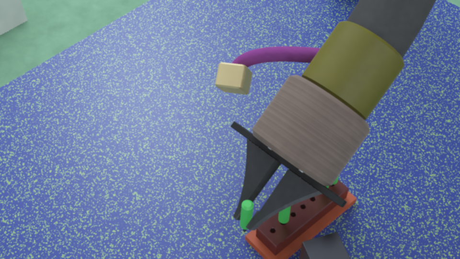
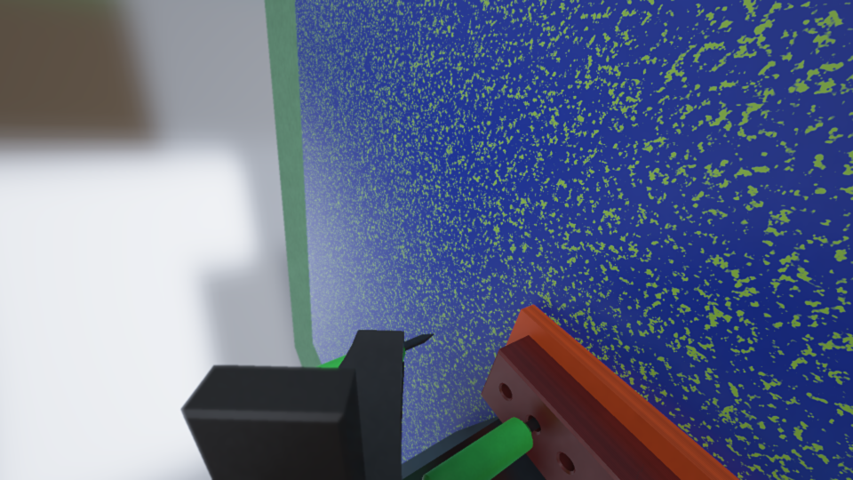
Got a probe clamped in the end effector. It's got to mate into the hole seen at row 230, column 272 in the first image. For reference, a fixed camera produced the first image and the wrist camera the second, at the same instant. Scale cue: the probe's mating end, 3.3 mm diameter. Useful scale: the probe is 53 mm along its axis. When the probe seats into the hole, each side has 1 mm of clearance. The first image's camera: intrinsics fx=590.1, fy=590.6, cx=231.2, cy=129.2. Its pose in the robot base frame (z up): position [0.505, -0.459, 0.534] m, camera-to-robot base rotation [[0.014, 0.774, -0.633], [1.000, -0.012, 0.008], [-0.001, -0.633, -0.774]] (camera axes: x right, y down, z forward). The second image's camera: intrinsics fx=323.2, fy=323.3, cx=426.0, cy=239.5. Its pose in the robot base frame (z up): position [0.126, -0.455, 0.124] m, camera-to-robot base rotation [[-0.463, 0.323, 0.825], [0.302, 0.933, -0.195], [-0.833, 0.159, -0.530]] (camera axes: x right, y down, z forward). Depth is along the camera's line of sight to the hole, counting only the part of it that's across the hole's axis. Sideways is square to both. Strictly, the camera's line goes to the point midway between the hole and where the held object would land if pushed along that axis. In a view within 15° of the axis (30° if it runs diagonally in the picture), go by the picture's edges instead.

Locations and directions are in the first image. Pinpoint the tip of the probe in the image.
[244, 232]
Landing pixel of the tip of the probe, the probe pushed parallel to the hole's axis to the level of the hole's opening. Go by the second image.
[465, 322]
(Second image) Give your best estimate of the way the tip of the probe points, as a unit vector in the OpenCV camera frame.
[0.85, -0.21, 0.49]
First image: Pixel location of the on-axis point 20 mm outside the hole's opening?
[274, 219]
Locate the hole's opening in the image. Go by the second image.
[505, 391]
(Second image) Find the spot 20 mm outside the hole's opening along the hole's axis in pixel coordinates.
[463, 416]
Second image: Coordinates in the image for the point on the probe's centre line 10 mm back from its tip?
[411, 343]
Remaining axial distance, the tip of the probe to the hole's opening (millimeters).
16 mm
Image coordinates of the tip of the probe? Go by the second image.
[433, 334]
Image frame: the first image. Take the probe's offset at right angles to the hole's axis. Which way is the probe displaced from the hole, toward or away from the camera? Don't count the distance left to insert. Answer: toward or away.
toward
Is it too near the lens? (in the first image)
Yes
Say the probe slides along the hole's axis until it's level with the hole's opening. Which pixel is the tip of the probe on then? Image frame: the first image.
[244, 240]
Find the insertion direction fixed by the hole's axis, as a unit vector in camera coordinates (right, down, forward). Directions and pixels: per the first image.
[0.00, 0.63, 0.77]
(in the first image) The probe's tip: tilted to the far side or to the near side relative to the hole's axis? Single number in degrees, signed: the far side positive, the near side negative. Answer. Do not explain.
3
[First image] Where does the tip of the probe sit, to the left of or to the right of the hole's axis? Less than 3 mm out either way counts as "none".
left
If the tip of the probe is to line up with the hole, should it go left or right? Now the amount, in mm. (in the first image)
26 mm right
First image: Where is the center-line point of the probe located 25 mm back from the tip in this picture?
[245, 219]
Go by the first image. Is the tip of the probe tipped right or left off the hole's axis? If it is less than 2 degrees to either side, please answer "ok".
left
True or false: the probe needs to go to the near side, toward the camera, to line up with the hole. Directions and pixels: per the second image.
True
